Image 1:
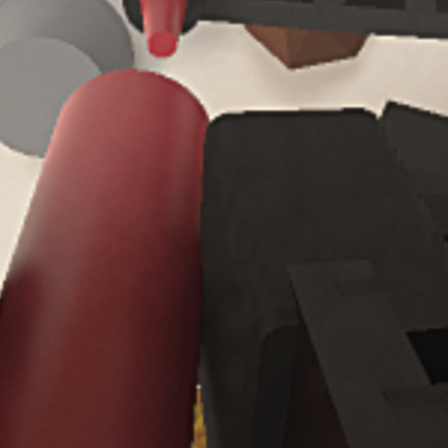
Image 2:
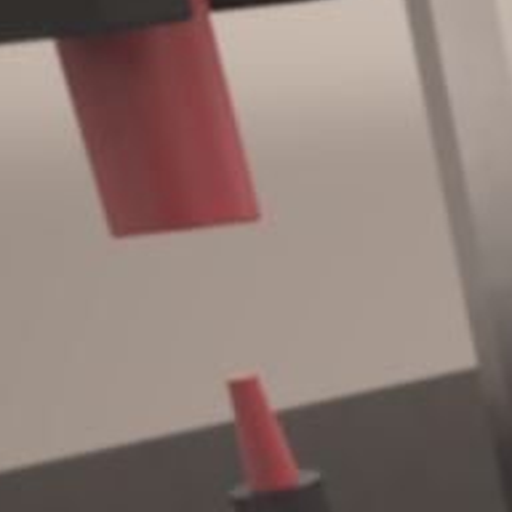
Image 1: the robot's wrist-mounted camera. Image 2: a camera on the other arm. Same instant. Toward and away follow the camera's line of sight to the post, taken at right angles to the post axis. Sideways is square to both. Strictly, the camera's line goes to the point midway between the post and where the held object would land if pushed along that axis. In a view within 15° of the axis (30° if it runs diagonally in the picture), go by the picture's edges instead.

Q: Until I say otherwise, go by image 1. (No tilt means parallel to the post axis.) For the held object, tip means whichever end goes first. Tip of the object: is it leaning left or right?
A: Right.

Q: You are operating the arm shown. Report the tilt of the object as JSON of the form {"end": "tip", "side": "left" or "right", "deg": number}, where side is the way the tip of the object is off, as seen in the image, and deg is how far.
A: {"end": "tip", "side": "right", "deg": 3}

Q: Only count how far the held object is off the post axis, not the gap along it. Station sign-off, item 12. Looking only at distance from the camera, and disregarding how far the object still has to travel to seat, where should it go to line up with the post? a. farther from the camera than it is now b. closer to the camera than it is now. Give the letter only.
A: b

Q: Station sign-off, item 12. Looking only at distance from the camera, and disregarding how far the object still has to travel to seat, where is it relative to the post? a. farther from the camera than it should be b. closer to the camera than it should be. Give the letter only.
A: a
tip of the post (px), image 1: (162, 45)
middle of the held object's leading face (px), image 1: (135, 137)
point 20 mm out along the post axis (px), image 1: (156, 184)
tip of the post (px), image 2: (241, 376)
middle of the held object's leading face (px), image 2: (188, 229)
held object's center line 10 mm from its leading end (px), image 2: (149, 88)
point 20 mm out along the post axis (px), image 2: (156, 101)
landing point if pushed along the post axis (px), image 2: (233, 373)
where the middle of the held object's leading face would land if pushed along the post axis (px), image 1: (140, 66)

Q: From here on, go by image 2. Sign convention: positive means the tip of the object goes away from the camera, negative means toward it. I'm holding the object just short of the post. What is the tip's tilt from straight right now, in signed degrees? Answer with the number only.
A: -2

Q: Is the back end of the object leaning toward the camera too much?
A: No
